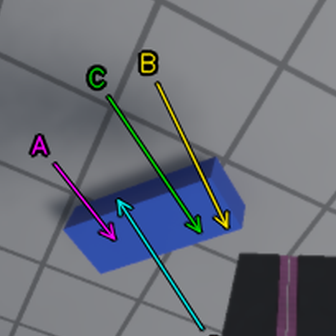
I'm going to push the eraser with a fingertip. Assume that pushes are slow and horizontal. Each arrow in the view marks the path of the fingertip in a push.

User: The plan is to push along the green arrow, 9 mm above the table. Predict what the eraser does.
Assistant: It slides, and turns clockwise by about 40° (seen from above).
